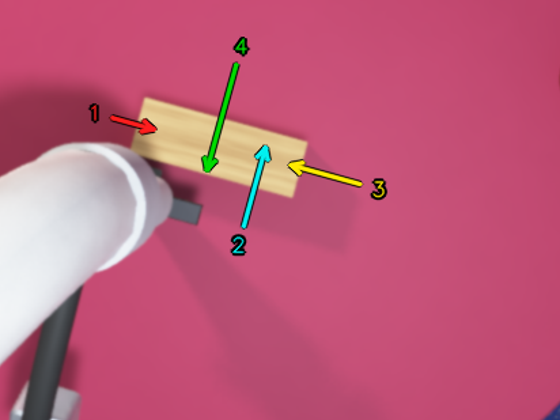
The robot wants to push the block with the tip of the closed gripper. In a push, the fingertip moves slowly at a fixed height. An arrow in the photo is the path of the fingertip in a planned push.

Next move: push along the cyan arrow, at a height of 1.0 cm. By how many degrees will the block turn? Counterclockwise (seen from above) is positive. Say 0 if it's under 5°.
30

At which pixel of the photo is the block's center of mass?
(219, 147)
